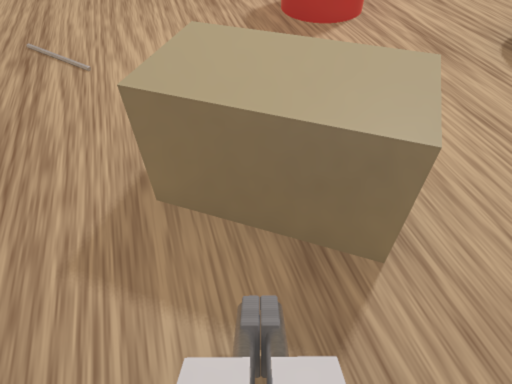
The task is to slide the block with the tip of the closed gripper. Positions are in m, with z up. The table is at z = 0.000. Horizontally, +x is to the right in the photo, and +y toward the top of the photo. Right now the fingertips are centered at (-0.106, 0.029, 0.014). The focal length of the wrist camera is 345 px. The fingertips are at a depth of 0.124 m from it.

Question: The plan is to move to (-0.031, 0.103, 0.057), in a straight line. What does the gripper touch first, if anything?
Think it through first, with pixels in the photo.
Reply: Path of the gripper's tip: (260, 319) to (441, 96)
Height above the table: 0.014 m to 0.057 m
After 0.050 m, a finger hits the block at (361, 191).
Answer: The block

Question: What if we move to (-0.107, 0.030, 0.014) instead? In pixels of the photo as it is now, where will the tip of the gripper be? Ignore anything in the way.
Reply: (256, 317)
